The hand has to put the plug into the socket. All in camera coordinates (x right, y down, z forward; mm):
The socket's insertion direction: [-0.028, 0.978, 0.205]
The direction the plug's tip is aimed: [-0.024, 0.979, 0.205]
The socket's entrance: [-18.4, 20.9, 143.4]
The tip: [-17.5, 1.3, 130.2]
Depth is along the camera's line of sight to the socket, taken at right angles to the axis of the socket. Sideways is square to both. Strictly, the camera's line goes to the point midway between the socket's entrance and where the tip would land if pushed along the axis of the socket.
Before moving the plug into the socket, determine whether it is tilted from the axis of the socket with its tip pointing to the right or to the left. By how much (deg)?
0°
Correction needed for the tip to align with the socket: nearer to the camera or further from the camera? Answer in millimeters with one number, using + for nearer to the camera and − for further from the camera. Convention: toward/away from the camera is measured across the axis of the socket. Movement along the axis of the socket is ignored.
-8.9
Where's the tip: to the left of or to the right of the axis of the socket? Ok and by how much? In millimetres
left, 0.9 mm
